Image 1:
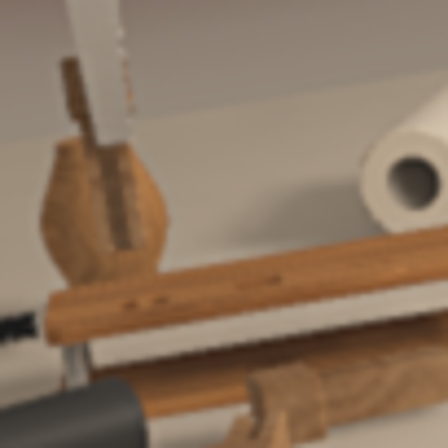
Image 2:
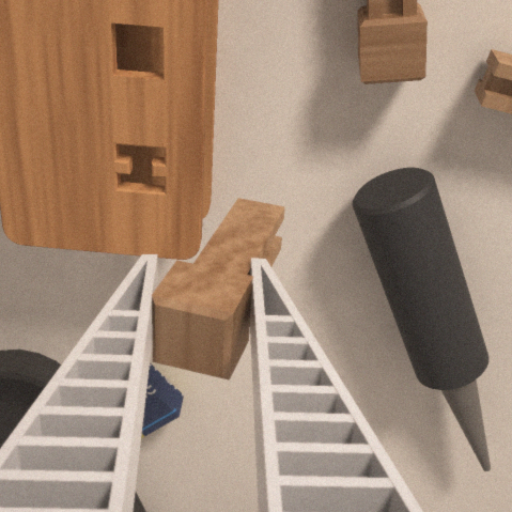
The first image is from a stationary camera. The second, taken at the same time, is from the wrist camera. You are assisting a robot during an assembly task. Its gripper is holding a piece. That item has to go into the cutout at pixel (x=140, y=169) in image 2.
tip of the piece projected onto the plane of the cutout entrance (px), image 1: (136, 327)
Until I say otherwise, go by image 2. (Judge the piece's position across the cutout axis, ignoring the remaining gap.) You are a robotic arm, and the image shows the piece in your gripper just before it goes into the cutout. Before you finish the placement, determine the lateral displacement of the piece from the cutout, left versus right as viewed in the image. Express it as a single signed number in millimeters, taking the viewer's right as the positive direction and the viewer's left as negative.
+27.8 mm
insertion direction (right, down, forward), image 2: [0.07, -0.57, 0.82]
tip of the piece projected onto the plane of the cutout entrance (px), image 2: (264, 187)
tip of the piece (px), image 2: (259, 223)
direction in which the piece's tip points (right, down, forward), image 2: [0.28, -0.55, 0.79]
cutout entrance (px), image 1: (143, 302)
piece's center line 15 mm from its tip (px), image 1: (112, 182)
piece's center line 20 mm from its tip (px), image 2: (231, 272)
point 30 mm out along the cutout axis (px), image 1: (122, 172)
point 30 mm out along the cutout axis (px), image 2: (111, 234)
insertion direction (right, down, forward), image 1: [0.16, 0.99, 0.04]
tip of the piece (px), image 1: (123, 250)
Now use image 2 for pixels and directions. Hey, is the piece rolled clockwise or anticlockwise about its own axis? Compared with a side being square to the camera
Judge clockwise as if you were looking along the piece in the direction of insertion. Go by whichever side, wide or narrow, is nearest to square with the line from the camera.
anticlockwise
